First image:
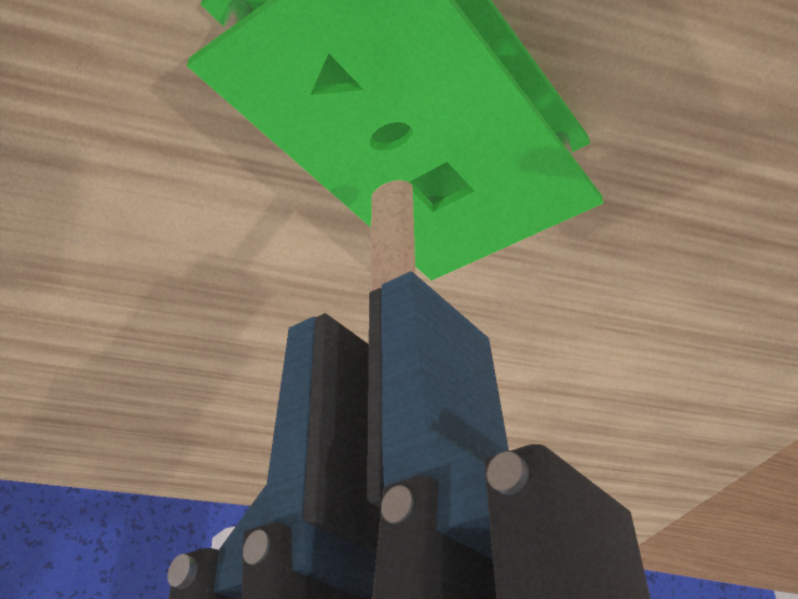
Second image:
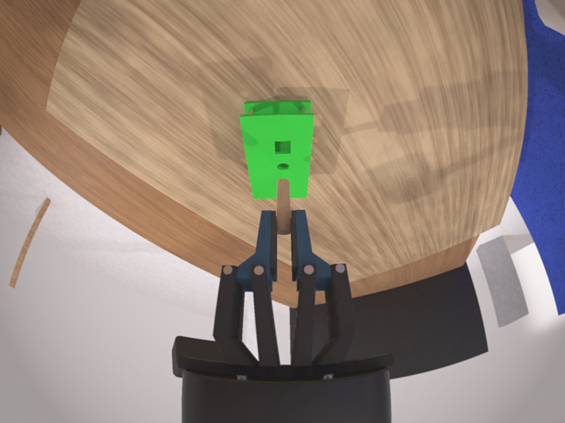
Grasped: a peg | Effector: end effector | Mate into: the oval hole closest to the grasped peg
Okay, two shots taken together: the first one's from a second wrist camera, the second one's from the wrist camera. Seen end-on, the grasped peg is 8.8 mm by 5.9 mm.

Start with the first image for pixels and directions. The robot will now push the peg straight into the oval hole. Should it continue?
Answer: Yes. It's lined up and straight, so push it straight in.
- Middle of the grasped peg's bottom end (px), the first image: (391, 193)
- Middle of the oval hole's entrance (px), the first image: (390, 137)
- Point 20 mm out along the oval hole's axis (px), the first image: (391, 209)
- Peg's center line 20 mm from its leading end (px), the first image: (392, 275)
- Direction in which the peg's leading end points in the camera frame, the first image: [-0.01, -0.80, 0.60]
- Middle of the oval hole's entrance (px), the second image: (283, 166)
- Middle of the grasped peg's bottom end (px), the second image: (283, 181)
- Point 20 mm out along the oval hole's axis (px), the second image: (283, 186)
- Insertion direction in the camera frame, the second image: [-0.01, -0.80, 0.60]
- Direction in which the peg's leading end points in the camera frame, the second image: [-0.01, -0.80, 0.60]
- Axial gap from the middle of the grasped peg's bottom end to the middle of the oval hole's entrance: 15.6 mm
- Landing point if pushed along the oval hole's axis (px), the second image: (283, 166)
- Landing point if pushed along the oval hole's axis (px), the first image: (391, 138)
